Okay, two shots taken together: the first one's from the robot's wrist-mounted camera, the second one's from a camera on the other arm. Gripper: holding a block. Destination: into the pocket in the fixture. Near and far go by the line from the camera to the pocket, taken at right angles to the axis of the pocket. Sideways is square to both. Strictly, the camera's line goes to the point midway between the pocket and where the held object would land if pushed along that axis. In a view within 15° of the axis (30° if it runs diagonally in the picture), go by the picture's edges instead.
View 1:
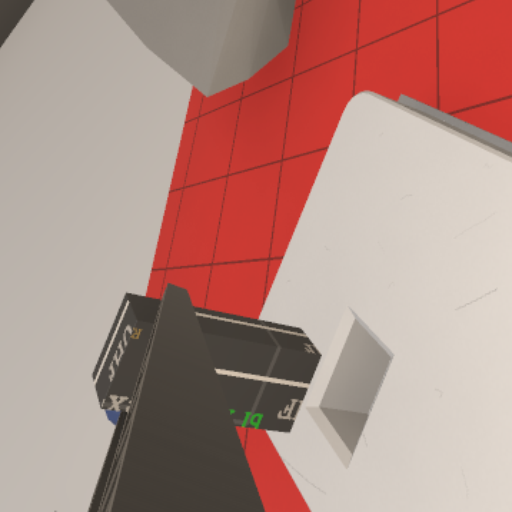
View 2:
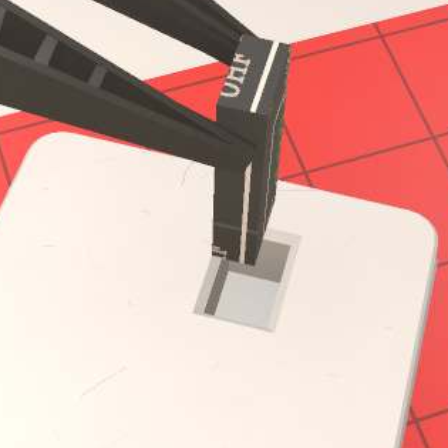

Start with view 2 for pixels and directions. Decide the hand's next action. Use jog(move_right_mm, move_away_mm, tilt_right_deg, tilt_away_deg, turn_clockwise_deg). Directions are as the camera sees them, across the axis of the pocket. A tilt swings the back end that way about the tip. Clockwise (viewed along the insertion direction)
jog(1.7, -0.4, 0, 0, 0)

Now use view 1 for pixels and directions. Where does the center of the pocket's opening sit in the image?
[347, 382]

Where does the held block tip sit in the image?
[296, 379]

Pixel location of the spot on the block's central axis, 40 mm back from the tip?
[123, 350]

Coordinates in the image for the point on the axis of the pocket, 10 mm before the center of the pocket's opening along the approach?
[311, 376]

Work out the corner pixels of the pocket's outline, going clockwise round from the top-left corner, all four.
[348, 317], [385, 356], [345, 453], [312, 405]

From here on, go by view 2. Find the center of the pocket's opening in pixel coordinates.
[248, 273]

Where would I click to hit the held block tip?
[244, 227]

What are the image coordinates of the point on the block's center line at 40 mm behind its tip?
[254, 82]

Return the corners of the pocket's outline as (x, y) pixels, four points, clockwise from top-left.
[230, 226], [291, 240], [267, 323], [203, 308]

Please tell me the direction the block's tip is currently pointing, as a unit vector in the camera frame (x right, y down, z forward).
[-0.07, 0.53, 0.85]

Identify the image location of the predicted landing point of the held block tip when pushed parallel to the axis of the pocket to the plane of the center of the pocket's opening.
[241, 271]

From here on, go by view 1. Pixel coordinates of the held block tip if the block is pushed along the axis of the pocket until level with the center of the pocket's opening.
[351, 388]
